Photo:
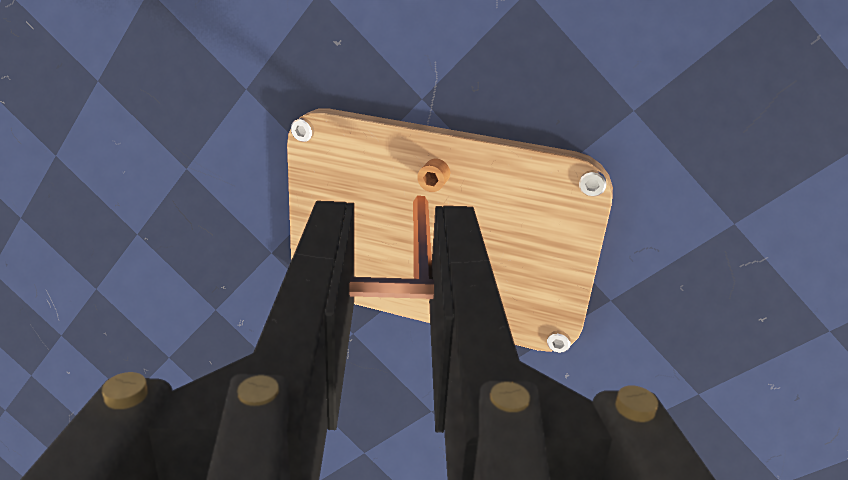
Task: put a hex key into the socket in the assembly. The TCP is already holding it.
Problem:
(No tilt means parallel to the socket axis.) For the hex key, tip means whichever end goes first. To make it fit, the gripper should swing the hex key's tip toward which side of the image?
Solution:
Right

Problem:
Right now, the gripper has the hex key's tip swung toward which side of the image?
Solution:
Left

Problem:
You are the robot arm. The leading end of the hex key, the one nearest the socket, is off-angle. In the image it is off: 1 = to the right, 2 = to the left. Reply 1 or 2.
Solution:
2

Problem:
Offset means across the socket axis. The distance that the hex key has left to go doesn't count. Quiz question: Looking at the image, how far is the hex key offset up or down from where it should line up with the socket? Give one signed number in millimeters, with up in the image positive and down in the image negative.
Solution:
-2.9 mm

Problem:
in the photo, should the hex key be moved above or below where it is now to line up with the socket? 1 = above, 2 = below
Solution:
1

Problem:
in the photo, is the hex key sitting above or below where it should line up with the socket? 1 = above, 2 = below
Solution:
2
